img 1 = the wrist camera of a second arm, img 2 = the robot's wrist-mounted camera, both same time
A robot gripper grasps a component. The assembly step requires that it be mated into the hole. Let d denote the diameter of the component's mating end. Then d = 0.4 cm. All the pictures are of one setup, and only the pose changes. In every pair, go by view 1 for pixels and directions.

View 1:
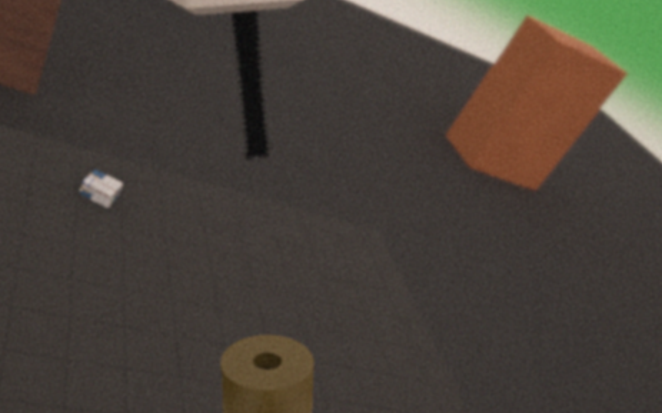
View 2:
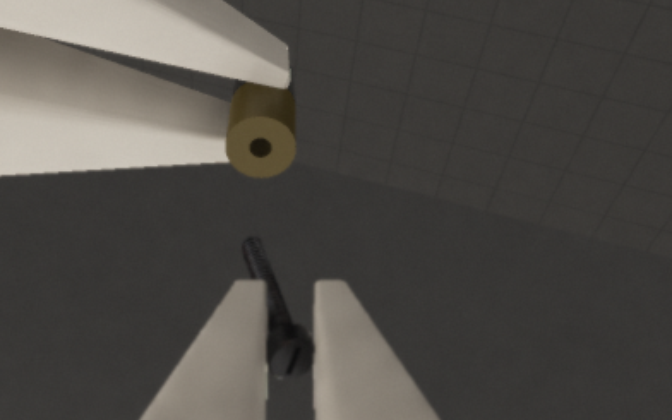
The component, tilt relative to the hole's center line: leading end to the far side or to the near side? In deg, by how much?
Near side, 14 degrees
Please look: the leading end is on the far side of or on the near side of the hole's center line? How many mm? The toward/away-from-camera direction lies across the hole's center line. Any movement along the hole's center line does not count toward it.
Near side, 0.9 mm
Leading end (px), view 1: x=257, y=158
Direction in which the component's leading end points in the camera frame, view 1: [0.09, 0.97, 0.22]

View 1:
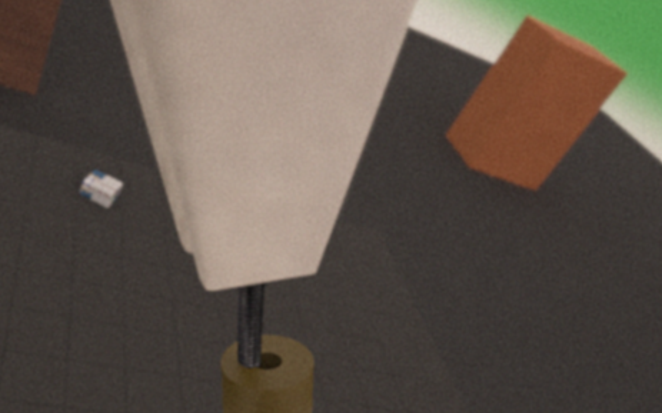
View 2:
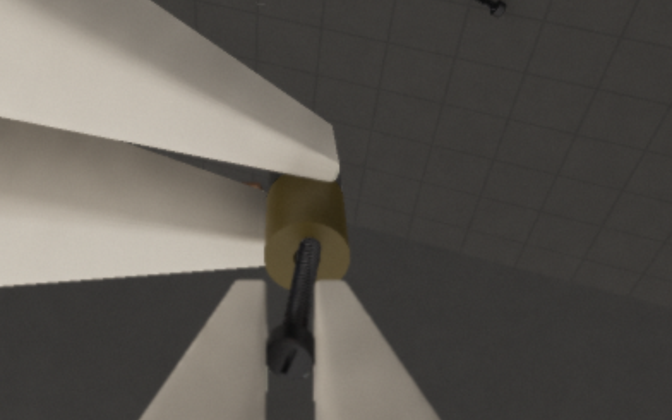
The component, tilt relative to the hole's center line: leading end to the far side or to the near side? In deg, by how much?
Far side, 7 degrees
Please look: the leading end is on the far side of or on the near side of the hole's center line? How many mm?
Near side, 0.3 mm
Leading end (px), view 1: x=249, y=360
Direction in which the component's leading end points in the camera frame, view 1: [-0.05, 0.83, 0.56]

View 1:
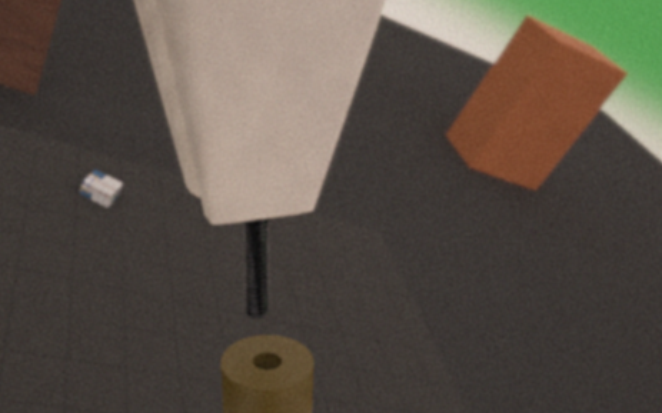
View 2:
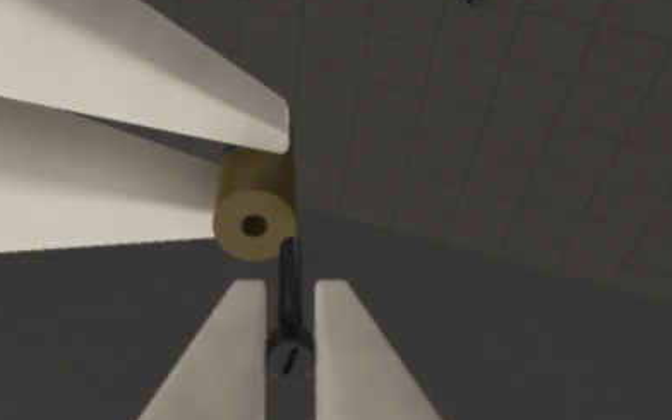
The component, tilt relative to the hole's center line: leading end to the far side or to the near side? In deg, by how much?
0 degrees
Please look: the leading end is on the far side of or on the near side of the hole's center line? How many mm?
Far side, 6.4 mm
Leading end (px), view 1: x=256, y=313
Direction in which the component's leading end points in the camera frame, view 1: [0.00, 0.89, 0.45]
